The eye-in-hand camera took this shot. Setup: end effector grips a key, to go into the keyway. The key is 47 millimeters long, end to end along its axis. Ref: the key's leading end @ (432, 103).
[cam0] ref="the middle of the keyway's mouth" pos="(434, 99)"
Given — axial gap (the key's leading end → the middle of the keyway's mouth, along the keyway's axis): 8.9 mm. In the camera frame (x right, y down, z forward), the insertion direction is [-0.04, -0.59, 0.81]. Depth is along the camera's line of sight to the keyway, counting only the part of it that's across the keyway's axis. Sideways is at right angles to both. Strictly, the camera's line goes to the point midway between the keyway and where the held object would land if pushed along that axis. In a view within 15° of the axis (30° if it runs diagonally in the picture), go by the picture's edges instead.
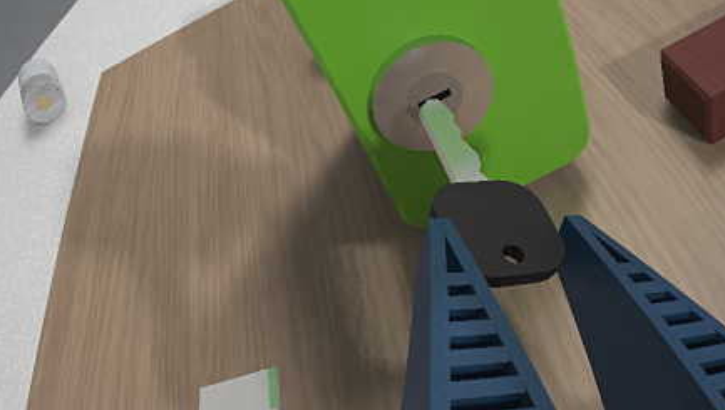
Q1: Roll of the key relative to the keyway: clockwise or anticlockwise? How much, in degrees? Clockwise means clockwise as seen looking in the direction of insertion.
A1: clockwise, 32 degrees
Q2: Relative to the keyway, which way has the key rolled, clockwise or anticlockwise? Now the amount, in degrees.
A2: clockwise, 32 degrees
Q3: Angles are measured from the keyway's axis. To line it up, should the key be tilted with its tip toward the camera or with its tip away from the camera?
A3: Tilt it 5° with its tip away from the camera.
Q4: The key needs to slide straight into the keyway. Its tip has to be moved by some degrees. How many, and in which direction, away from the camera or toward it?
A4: 5 degrees, away from the camera.
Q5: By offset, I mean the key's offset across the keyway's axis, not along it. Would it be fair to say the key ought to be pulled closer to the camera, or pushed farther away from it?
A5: pushed
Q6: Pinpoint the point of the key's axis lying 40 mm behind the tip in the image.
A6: (504, 246)
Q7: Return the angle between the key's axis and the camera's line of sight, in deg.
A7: 43 degrees
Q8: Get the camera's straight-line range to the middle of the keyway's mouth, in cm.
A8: 14.9 cm
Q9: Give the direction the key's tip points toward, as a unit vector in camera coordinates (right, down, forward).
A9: [-0.08, -0.64, 0.77]
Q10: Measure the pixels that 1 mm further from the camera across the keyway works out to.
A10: 3.5
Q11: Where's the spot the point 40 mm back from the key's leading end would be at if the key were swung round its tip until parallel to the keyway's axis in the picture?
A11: (500, 236)
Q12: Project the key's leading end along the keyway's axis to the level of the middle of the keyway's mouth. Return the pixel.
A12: (420, 81)
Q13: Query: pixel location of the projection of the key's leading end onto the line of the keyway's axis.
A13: (446, 121)
